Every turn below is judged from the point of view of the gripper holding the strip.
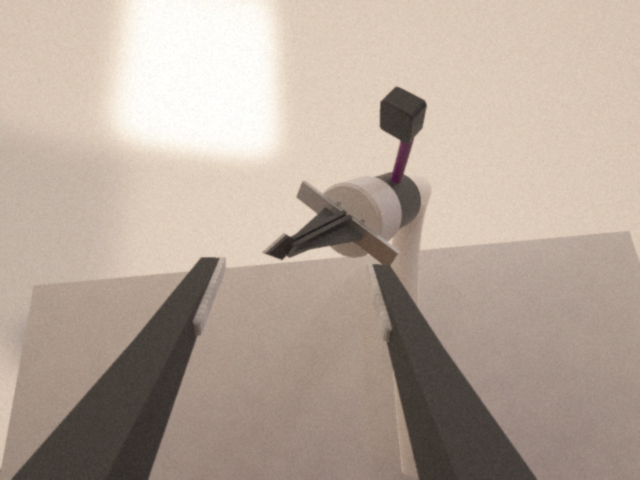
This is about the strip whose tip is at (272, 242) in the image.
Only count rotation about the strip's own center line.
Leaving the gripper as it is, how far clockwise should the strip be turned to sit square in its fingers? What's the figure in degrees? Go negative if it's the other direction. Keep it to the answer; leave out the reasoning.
11
